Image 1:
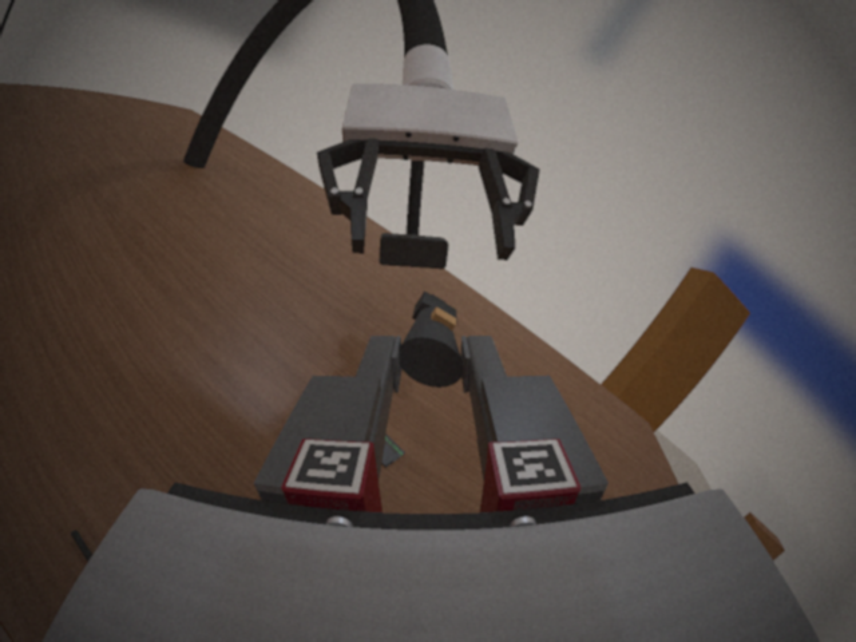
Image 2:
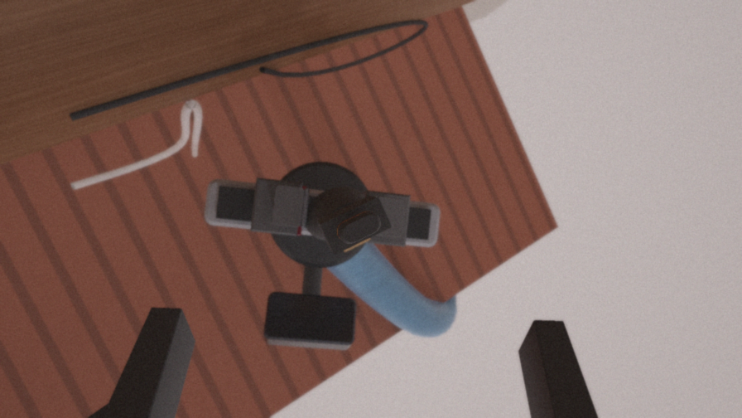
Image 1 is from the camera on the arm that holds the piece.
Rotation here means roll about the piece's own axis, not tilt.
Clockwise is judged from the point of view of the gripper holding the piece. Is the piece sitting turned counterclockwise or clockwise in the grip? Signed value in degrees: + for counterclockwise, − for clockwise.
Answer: -32

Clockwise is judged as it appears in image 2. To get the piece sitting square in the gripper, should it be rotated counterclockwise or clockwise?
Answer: Clockwise

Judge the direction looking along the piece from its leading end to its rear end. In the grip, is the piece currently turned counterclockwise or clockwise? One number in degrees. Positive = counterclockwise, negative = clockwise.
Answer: 32

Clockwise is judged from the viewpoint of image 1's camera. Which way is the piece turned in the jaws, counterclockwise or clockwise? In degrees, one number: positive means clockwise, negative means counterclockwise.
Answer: 32
